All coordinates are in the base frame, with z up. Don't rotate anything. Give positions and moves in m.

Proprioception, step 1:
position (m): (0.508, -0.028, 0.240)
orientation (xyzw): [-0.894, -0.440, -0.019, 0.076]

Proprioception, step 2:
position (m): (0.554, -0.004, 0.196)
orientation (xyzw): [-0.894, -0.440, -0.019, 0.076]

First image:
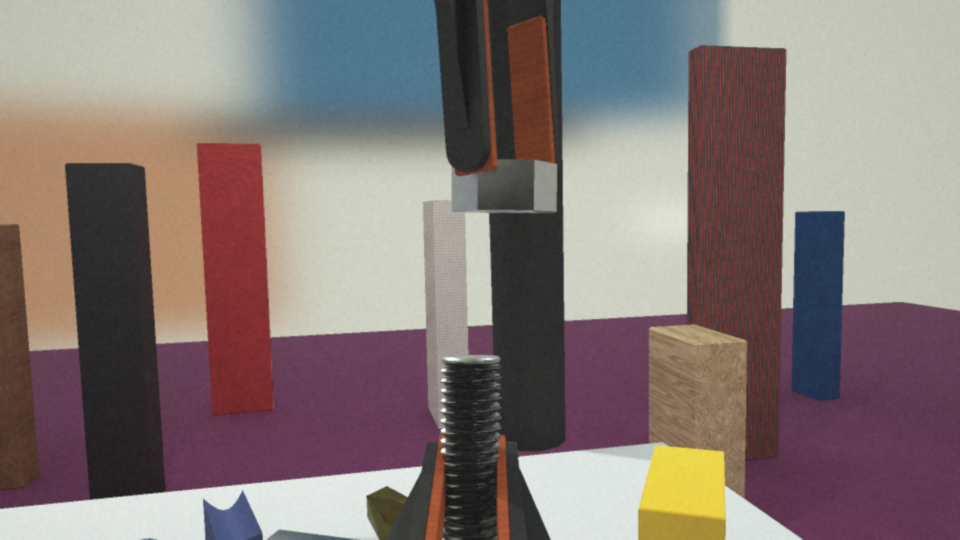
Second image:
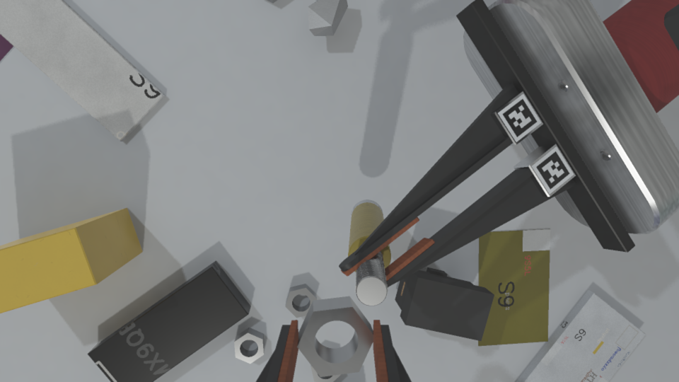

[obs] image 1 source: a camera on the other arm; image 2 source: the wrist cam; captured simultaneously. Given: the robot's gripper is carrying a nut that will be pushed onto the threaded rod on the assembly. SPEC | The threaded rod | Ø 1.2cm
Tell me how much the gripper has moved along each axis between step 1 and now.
(0.046, 0.024, -0.044)

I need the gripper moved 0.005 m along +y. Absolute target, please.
(0.554, 0.001, 0.196)
